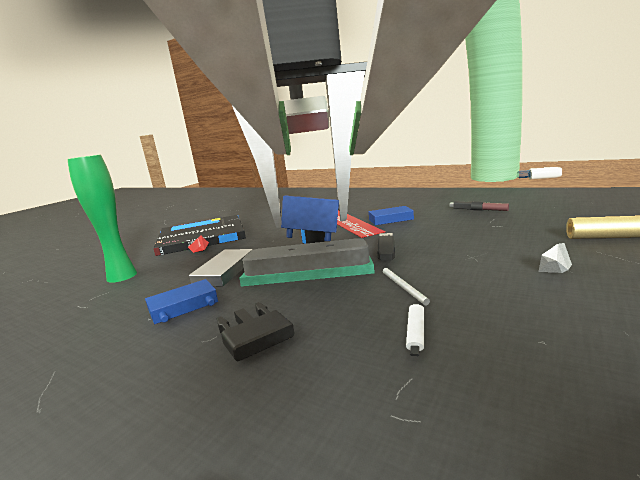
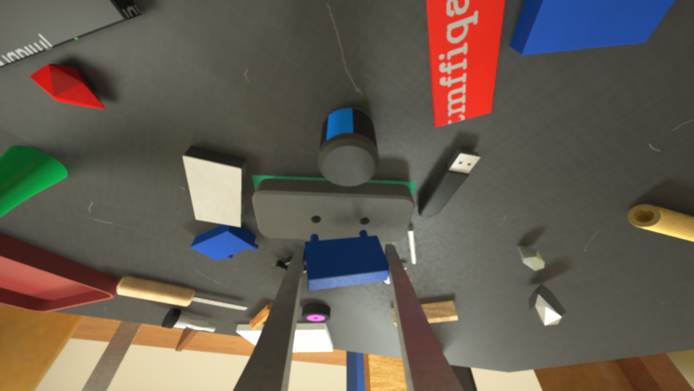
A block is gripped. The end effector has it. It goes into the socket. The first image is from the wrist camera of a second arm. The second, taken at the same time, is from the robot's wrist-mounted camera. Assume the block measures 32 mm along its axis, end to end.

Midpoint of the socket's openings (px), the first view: [310, 247]
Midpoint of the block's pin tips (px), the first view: [308, 239]
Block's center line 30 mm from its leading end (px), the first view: [311, 200]
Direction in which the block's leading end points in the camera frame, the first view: [-0.08, 0.98, 0.17]
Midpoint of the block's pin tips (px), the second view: [338, 233]
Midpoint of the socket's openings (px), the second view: [340, 220]
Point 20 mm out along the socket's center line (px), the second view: [340, 245]
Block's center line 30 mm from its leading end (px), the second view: [349, 276]
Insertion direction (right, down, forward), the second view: [-0.02, -0.62, 0.78]
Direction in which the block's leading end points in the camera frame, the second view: [-0.20, -0.61, 0.76]
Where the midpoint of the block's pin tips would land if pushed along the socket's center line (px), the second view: [338, 225]
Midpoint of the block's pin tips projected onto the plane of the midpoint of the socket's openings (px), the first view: [309, 248]
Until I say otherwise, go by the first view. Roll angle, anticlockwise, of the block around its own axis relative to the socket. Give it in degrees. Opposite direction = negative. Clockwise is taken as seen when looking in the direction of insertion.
-2
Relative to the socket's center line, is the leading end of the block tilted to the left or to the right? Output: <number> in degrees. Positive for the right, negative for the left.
-11
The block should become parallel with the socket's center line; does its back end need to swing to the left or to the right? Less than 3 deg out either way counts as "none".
Left
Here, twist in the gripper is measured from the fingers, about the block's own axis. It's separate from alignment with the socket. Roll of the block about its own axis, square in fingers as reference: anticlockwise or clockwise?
Clockwise
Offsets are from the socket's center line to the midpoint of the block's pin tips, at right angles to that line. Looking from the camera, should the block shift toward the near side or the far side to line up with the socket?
Far side
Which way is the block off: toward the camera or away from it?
Toward the camera, 4.1 mm.
